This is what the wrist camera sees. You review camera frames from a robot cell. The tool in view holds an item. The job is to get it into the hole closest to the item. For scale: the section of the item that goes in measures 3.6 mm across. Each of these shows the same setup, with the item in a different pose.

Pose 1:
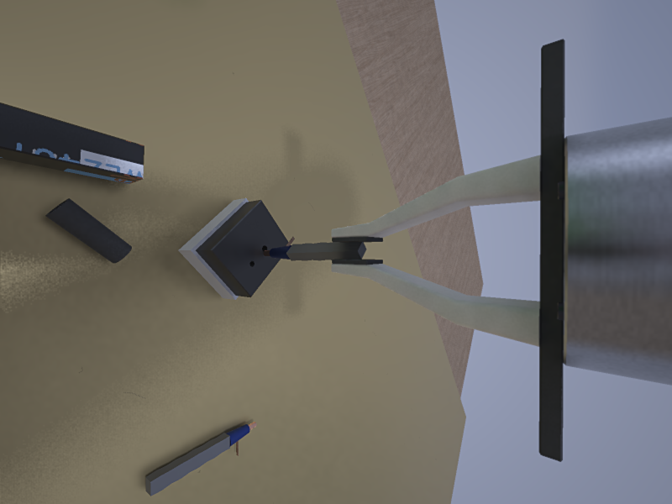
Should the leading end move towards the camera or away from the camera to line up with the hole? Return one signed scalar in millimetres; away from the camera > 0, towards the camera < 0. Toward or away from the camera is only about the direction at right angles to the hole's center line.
1.0
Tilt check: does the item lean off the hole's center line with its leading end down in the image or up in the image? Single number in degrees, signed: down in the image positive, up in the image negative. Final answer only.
1
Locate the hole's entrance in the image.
[264, 248]

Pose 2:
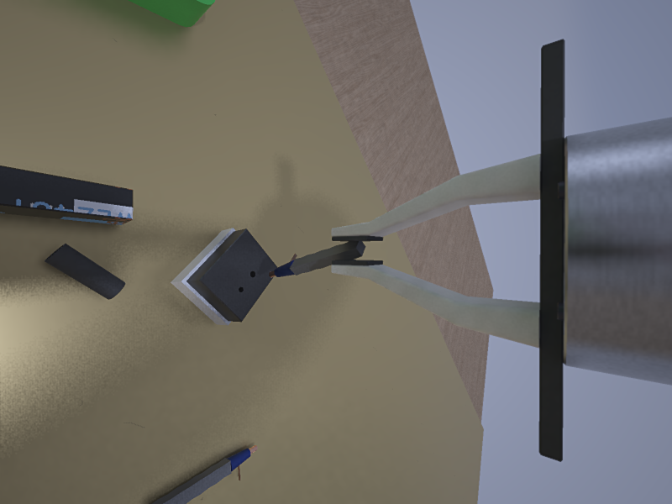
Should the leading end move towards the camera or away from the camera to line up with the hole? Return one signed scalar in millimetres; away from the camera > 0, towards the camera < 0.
-0.2
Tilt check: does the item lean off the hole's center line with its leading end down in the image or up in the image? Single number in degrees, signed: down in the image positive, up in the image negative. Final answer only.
8
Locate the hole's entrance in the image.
[252, 274]

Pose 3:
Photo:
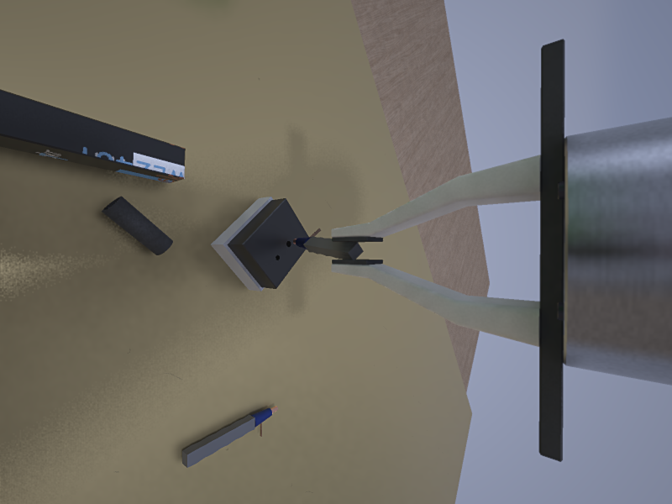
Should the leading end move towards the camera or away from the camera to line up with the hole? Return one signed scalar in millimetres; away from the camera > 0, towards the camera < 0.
-2.8
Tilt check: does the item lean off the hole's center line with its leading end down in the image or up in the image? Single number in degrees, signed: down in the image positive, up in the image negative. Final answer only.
-5
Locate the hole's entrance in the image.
[288, 244]

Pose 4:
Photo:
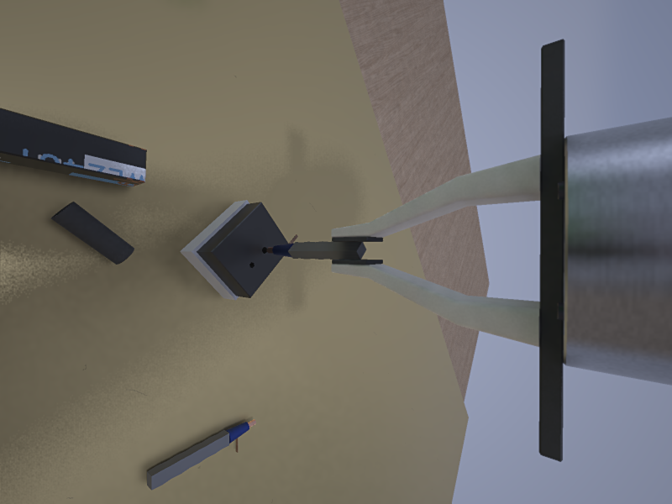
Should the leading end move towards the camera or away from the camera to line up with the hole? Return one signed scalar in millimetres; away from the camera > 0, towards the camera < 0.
0.0
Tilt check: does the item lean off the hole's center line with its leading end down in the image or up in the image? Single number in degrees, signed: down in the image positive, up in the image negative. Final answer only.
0
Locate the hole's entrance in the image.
[264, 250]
